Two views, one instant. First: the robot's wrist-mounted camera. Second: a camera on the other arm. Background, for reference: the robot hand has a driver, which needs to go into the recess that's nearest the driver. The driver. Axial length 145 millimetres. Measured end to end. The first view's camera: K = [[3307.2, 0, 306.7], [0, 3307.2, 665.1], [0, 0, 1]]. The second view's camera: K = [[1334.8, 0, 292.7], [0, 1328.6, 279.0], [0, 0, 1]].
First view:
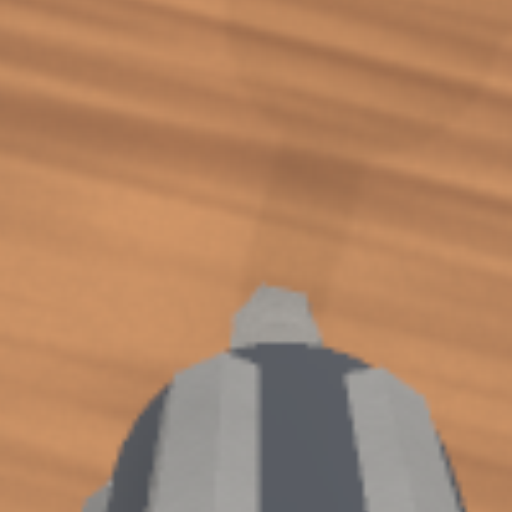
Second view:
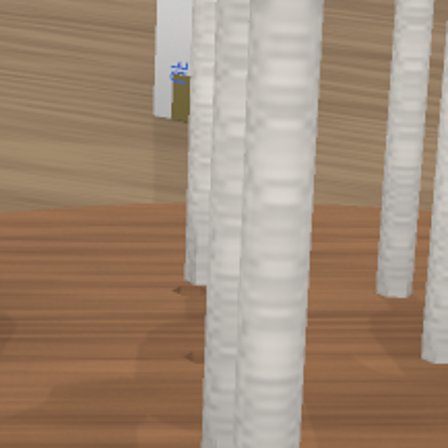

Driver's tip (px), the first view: (275, 325)
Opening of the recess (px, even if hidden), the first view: (284, 379)
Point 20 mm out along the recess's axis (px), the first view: (286, 426)
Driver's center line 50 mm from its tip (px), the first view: (280, 451)
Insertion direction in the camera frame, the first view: [-0.01, -0.24, 0.97]
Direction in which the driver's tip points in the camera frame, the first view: [-0.01, -0.24, 0.97]
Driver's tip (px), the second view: (203, 282)
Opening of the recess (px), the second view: (191, 290)
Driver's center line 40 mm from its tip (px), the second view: (211, 42)
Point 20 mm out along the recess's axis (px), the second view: (194, 176)
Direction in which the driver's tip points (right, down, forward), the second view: [-0.05, 0.96, 0.27]
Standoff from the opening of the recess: 2.7 mm
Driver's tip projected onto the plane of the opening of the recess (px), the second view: (202, 297)
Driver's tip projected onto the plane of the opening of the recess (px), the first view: (275, 320)
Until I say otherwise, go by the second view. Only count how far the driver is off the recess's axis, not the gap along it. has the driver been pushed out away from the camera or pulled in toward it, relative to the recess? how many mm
pulled in toward the camera, 3.8 mm
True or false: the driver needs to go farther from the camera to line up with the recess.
True
